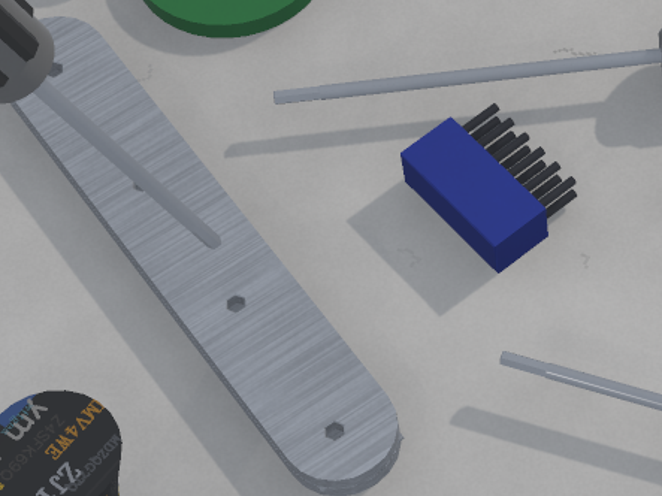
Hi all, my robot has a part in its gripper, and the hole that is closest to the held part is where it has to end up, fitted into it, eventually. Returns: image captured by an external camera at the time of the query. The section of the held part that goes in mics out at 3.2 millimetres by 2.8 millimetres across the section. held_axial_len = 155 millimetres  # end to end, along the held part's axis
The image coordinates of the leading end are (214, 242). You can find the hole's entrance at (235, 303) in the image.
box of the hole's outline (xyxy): [226, 295, 244, 311]
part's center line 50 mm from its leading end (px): (105, 145)
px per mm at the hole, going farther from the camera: 4.1
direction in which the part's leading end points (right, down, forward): [0.23, 0.37, 0.90]
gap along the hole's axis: 24.8 mm
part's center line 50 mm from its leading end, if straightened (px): (172, 101)
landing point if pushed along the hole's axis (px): (233, 304)

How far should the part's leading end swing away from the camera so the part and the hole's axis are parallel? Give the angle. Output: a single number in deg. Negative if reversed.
-5

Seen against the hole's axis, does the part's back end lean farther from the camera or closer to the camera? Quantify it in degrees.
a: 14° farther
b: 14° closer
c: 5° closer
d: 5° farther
c

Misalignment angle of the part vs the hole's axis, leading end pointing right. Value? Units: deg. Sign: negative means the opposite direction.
16

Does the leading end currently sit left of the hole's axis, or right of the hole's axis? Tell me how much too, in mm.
left, 0.5 mm
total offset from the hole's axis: 0.6 mm
